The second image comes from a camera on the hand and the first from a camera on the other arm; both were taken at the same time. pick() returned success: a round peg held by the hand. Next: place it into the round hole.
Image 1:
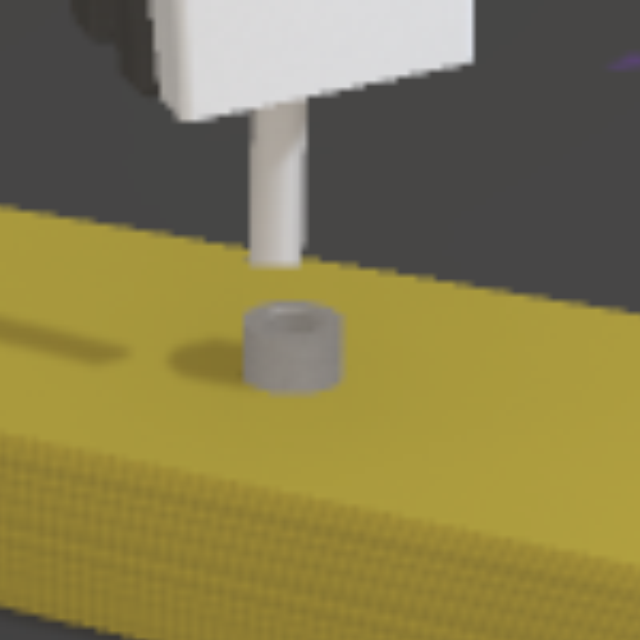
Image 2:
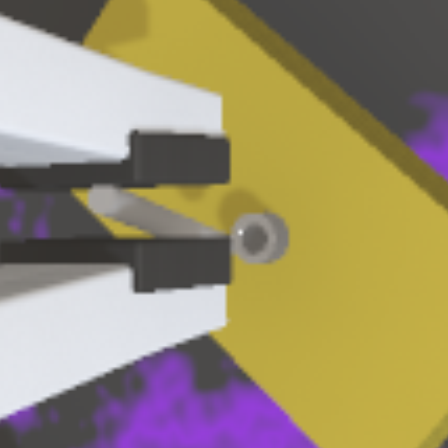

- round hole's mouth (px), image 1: (293, 320)
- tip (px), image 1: (274, 262)
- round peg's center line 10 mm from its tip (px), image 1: (278, 137)
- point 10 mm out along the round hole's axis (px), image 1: (296, 206)
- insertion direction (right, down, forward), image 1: [0.03, 0.90, 0.43]
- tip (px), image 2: (222, 247)
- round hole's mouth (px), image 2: (253, 238)
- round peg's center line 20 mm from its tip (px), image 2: (161, 222)
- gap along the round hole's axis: 5.9 mm
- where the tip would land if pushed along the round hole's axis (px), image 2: (241, 245)
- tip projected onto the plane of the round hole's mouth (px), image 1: (273, 329)

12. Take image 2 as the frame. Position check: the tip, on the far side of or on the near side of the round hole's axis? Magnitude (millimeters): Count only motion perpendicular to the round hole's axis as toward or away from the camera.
2.2 mm to the far side

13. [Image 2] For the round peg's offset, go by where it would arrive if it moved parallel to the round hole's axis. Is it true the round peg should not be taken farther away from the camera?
Yes

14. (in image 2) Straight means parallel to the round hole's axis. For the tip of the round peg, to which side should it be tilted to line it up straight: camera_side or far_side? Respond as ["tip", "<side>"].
["tip", "camera_side"]

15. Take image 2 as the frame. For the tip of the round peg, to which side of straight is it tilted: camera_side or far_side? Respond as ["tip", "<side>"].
["tip", "far_side"]

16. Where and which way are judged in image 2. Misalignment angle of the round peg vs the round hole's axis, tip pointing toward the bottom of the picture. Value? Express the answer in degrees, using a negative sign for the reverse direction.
+12.1

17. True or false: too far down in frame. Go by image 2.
True

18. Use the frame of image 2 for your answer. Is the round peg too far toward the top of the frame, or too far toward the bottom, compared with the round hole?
Too far toward the bottom

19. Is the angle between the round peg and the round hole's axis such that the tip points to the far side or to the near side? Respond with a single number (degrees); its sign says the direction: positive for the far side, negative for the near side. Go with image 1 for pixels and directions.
-13.3
